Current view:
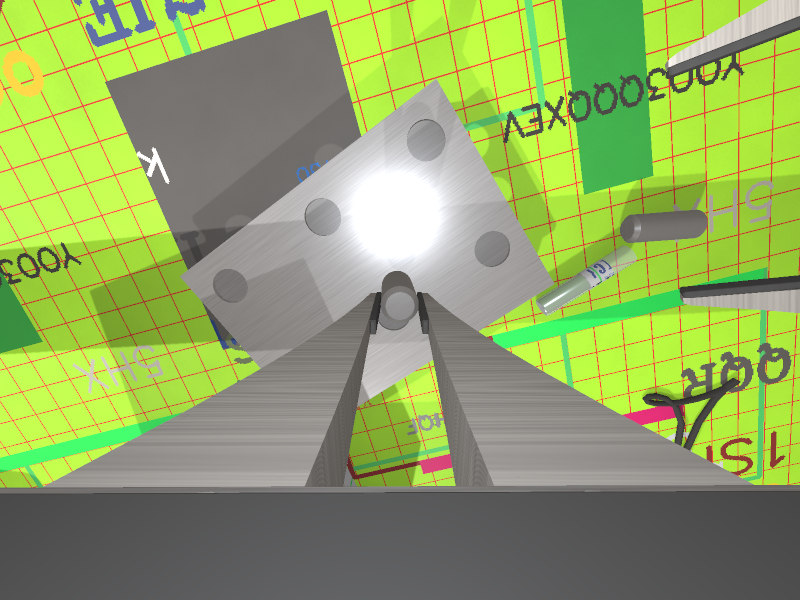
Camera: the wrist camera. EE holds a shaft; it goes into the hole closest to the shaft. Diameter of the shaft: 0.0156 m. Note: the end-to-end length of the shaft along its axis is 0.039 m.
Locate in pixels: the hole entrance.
(393, 314)

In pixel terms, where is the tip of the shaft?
(396, 284)

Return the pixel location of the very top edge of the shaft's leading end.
(396, 273)

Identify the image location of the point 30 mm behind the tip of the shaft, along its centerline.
(399, 300)

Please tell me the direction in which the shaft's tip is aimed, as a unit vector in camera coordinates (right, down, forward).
[-0.04, -0.26, 0.96]

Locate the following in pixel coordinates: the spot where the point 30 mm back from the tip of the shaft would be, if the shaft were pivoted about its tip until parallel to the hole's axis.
(396, 299)

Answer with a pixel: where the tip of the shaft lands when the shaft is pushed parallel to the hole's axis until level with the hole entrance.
(396, 282)

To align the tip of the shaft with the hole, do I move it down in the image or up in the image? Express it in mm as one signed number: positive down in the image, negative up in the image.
18

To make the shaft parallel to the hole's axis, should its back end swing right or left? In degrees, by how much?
left, 2°

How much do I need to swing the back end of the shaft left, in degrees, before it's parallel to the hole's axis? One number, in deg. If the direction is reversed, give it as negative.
2

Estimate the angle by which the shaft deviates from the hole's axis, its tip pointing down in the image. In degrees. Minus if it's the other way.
-1

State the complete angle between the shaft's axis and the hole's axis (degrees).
2°
